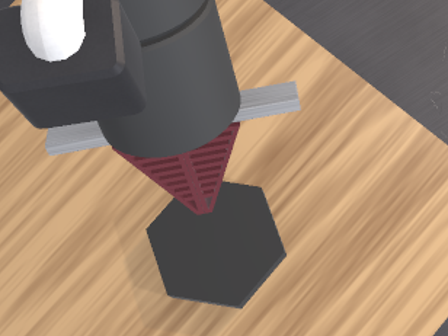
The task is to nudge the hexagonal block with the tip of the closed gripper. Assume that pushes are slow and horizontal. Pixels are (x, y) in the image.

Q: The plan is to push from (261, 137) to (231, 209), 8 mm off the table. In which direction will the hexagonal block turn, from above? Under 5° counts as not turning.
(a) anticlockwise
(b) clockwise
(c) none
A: c
